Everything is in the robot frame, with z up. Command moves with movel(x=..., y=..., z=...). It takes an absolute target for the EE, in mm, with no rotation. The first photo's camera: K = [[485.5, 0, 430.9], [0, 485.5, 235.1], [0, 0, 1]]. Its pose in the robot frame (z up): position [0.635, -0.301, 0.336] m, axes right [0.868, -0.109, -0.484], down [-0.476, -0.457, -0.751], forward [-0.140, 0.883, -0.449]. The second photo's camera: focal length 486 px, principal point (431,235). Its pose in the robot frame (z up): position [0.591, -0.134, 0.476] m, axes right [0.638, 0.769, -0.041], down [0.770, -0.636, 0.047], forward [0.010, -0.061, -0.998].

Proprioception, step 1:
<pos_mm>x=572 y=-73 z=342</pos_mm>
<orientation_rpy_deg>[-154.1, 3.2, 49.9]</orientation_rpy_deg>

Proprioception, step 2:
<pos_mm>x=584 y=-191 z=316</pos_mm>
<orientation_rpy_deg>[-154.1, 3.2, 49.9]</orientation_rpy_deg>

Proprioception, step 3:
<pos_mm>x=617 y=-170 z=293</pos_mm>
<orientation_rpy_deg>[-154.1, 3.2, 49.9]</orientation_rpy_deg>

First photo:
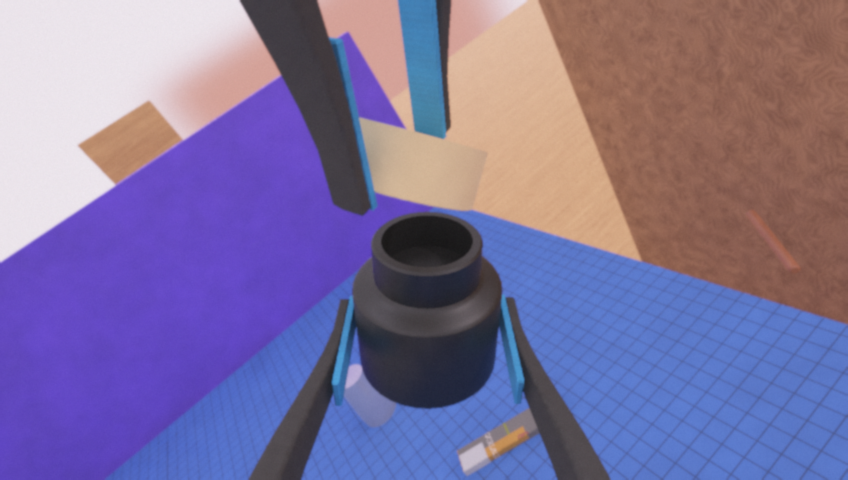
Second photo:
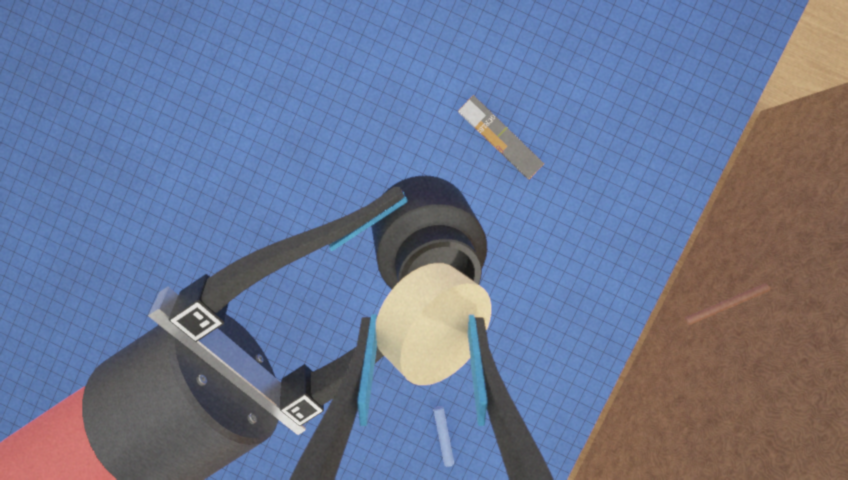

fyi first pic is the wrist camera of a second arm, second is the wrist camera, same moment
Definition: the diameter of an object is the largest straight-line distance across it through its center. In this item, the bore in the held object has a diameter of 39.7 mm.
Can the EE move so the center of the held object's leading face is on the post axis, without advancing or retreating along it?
movel(x=625, y=-160, z=290)
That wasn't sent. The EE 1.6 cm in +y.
movel(x=617, y=-154, z=293)
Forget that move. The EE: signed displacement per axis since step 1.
x=45 y=-97 z=-49
